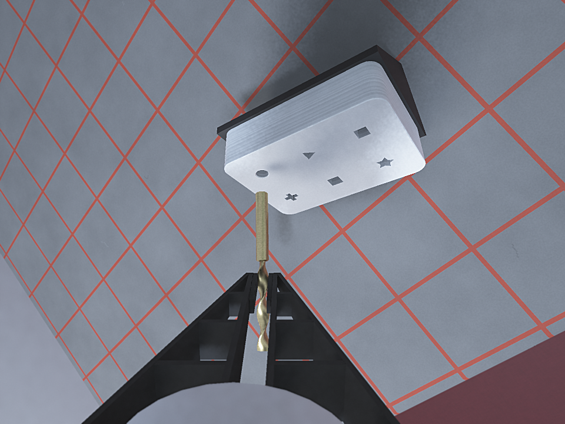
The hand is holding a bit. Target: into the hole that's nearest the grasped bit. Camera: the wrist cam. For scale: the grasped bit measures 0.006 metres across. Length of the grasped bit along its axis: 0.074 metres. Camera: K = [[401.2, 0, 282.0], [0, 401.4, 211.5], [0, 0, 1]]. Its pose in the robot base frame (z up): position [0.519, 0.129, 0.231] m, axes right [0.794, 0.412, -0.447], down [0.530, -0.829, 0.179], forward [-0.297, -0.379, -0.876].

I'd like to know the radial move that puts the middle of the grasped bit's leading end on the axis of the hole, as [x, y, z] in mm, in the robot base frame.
[0.1, -1.5, -1.4]
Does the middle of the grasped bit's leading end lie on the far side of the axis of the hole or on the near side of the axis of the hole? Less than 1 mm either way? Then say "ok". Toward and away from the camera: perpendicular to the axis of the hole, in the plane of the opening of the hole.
Near side
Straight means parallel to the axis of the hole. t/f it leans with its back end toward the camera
false
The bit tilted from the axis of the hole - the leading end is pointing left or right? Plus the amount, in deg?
1 degree left
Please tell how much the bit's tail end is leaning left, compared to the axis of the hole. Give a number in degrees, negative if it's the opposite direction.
-1
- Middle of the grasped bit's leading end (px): (261, 192)
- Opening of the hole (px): (262, 174)
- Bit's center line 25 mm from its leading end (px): (262, 244)
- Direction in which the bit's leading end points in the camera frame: [-0.02, -0.99, 0.15]
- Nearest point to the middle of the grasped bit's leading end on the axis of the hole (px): (262, 194)
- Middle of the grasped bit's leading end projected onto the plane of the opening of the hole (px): (262, 171)
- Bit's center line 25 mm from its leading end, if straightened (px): (261, 238)
